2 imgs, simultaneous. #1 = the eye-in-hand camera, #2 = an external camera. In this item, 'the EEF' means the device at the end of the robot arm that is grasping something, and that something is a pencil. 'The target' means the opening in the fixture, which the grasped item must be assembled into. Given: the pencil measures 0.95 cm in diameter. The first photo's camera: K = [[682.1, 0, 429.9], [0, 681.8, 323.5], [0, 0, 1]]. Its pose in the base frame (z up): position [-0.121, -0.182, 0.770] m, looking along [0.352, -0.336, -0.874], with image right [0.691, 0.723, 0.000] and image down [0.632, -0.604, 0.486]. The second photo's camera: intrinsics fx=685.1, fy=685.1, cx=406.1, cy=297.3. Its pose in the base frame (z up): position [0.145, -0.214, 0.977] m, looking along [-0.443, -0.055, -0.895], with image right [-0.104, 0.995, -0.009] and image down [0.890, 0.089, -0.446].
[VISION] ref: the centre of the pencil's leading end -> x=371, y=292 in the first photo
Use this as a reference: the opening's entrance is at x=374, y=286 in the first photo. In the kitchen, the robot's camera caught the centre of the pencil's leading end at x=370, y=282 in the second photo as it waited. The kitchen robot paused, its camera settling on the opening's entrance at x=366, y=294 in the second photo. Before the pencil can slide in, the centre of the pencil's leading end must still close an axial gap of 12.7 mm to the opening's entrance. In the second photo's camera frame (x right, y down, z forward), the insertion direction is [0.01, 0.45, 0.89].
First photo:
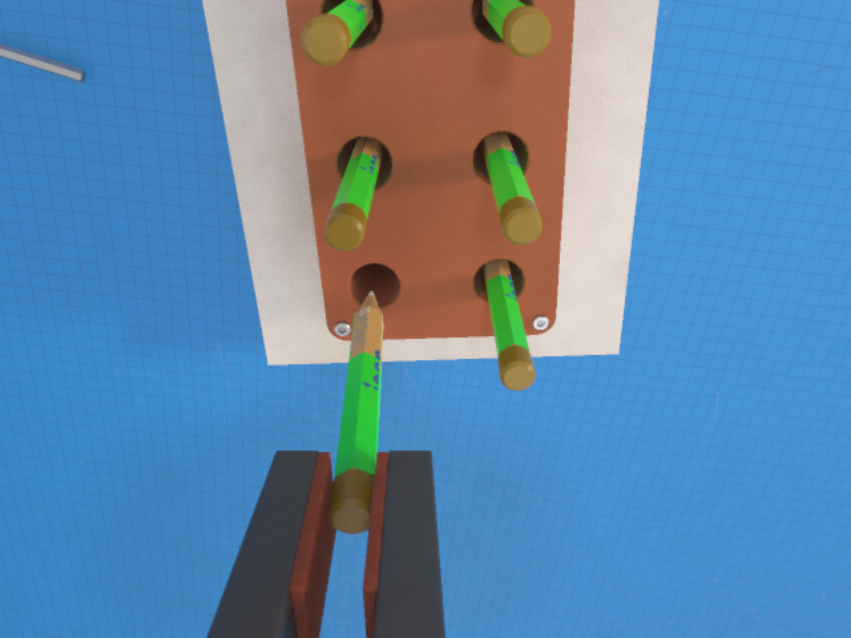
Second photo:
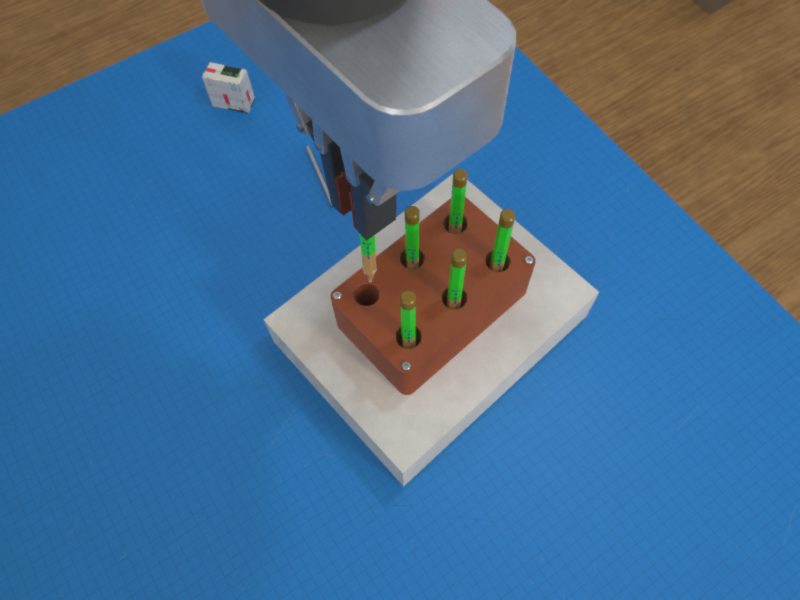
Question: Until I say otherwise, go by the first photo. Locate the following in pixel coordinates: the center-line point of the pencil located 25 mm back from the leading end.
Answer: x=368, y=330

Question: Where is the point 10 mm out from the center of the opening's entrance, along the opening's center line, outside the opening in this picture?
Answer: x=372, y=300

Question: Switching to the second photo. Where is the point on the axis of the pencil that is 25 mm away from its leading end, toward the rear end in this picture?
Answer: x=369, y=264

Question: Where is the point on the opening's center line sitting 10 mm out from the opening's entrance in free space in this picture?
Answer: x=365, y=287

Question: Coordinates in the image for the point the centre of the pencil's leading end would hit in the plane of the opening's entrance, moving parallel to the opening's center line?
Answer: x=371, y=290

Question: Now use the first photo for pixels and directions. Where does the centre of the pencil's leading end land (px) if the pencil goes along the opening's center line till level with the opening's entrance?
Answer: x=374, y=275

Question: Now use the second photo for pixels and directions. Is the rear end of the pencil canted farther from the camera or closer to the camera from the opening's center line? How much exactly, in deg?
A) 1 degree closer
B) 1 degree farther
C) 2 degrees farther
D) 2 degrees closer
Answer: D

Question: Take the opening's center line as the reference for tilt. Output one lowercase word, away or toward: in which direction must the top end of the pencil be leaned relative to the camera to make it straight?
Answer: away

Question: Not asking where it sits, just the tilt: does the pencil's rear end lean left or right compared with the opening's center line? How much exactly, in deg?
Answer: 1 degree right

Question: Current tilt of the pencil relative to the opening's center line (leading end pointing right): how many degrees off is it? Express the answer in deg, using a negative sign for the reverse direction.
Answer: -1

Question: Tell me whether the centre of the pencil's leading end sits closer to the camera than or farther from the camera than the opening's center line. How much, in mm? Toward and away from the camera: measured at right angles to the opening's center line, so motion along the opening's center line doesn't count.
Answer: 2.3 mm farther

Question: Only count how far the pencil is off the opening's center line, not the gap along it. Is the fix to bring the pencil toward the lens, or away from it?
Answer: Toward the lens, 2.3 mm.

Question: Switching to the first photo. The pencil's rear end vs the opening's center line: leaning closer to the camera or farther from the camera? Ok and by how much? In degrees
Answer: 0 degrees

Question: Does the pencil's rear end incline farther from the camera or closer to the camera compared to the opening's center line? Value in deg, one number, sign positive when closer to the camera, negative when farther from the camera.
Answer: 0

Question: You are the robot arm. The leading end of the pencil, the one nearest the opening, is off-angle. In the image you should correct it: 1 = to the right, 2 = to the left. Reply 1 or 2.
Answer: 1
